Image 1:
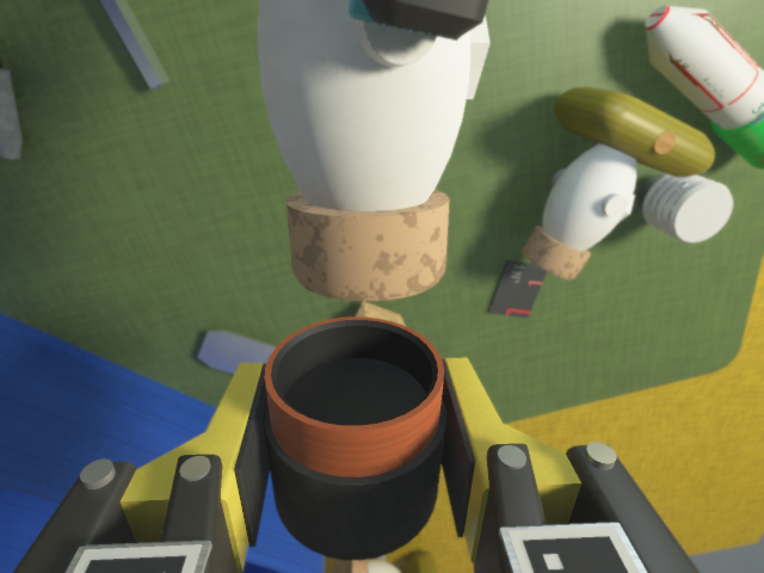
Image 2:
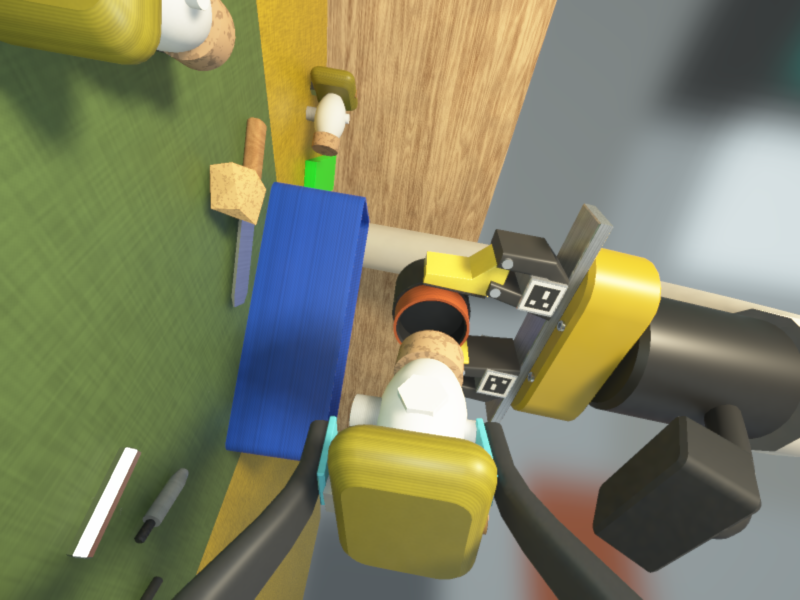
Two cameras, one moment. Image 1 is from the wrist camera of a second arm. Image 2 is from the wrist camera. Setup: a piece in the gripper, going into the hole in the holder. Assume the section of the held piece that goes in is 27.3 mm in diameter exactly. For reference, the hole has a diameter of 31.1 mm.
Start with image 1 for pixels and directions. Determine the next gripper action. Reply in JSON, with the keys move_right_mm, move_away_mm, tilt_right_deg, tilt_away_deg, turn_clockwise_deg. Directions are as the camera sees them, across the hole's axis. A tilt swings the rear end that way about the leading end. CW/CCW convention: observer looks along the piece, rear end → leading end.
{"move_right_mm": -2.7, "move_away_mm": -0.9, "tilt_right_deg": 1, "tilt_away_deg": -6, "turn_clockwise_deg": 0}

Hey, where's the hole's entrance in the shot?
[355, 364]

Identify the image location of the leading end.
[369, 271]

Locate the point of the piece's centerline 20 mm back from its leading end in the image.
[367, 157]

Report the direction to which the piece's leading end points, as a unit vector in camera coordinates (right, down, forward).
[0.01, 0.92, 0.39]

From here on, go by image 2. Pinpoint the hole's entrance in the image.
[431, 329]

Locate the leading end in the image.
[431, 354]

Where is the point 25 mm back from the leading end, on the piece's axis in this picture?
[424, 400]

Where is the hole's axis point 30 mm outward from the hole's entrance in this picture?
[431, 376]

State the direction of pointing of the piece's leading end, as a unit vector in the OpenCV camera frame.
[0.17, -0.56, 0.81]

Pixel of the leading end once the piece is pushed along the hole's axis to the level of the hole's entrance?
[430, 324]

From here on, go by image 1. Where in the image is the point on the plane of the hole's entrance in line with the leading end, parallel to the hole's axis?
[368, 361]
